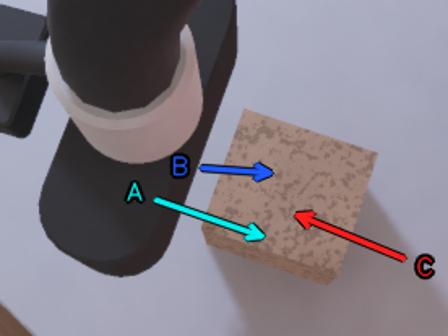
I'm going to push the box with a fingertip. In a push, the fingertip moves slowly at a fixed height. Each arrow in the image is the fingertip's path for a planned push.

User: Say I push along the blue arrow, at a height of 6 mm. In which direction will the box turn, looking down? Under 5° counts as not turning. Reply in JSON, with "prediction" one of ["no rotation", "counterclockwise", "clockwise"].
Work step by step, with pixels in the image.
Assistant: The push goes from [202, 168] to [269, 172].
In the image, it goes mostly right.
The center of mass is at [287, 201]. Projected to the push's height, it's at [285, 210].
The push's line passes above the center of mass.
Pushing right, above the center of mass, turns it clockwise.
Answer: {"prediction": "clockwise"}
